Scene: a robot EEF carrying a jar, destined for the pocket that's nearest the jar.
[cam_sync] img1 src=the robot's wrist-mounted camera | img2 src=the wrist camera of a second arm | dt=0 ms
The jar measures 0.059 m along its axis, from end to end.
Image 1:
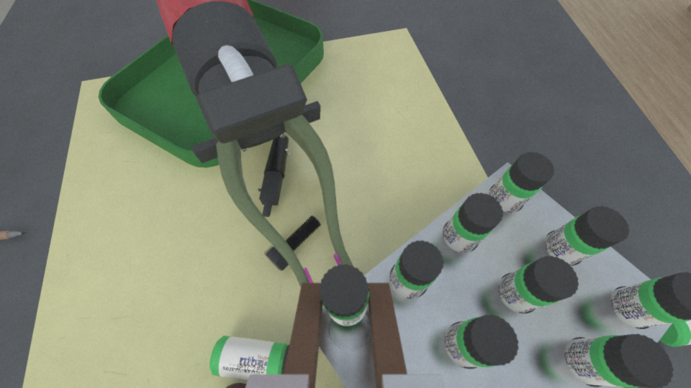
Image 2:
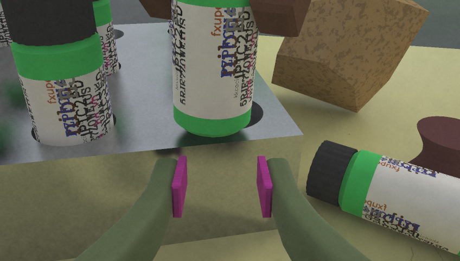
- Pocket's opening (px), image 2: (225, 111)
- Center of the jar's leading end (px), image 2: (211, 120)
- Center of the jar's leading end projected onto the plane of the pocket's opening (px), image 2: (211, 128)

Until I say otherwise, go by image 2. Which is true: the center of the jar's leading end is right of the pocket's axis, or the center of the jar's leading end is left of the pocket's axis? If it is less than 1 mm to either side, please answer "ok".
Left

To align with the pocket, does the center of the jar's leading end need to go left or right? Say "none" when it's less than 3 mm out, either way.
Right
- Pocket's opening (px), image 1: (349, 328)

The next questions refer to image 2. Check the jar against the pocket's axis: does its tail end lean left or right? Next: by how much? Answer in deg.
2° right
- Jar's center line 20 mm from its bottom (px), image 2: (214, 60)
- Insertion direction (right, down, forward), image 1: [0.00, 0.47, 0.88]
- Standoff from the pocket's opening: 3.0 mm

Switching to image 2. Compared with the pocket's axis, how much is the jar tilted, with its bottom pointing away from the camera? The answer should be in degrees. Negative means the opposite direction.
-1
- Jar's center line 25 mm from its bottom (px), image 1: (346, 299)
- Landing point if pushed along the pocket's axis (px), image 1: (347, 306)
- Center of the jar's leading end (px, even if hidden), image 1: (347, 305)

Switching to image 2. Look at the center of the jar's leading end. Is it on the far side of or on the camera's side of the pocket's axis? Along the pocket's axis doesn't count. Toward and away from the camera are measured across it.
Camera's side

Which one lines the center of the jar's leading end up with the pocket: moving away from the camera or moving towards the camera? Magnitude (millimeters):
12.1 mm away
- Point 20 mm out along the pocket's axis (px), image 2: (226, 56)
